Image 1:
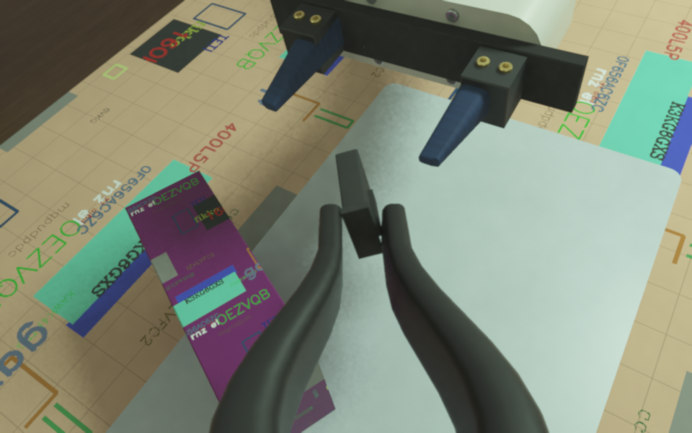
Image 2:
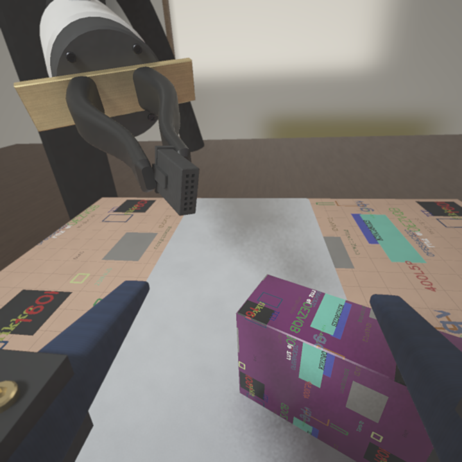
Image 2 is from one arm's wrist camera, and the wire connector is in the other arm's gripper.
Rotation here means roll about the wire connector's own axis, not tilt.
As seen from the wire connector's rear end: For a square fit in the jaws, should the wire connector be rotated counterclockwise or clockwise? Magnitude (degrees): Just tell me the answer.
clockwise, 14.9°
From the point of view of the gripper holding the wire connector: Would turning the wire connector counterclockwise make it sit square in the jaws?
no
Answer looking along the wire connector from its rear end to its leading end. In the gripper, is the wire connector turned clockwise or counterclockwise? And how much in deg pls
counterclockwise, 14.9°
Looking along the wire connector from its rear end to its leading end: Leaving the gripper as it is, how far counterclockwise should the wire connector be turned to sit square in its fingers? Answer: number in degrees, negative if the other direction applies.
-14.9
